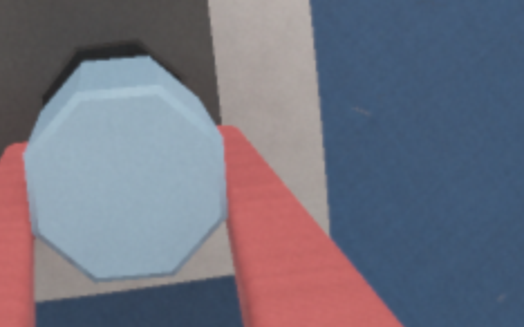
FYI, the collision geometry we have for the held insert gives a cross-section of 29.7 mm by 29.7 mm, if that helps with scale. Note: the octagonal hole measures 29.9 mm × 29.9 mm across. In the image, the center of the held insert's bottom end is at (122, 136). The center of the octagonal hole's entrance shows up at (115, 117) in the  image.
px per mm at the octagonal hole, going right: 4.7
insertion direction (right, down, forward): [-0.04, -0.13, 0.99]
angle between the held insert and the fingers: 29 degrees
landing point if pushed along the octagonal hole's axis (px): (115, 117)
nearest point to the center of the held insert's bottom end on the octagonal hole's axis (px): (122, 136)
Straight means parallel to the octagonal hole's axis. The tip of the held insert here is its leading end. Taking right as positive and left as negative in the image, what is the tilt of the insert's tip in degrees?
3°
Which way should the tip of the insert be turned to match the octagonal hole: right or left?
Left
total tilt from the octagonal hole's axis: 3 degrees
